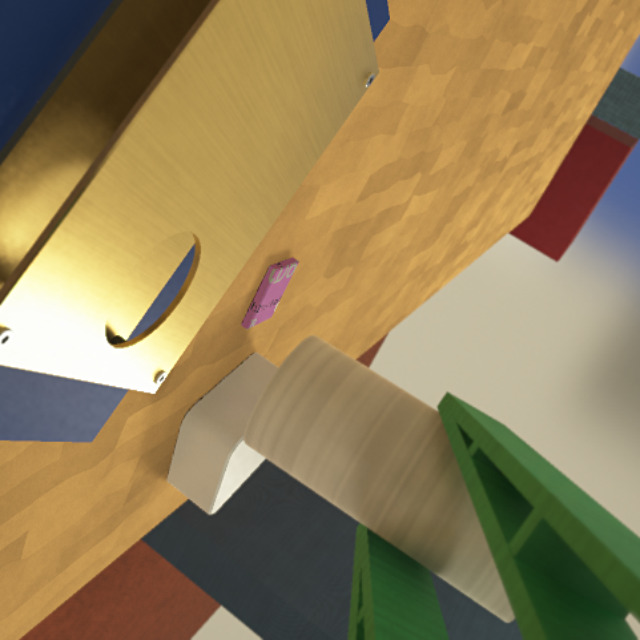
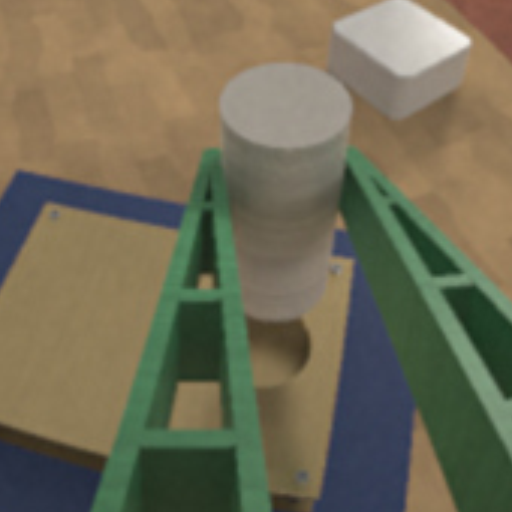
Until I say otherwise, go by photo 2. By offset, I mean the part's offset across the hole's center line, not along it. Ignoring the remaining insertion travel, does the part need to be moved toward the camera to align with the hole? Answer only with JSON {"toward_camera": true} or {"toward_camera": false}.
{"toward_camera": false}
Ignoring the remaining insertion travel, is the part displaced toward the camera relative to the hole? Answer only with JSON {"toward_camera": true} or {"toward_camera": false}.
{"toward_camera": true}
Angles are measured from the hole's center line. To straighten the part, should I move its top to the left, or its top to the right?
Top to the right
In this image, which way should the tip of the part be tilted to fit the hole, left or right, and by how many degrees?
Left, 2 degrees
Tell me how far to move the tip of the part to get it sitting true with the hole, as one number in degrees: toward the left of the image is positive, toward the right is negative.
2°
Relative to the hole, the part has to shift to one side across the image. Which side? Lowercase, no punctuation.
left
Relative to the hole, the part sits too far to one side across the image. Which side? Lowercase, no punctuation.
right
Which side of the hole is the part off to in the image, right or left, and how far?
Right, 1 mm
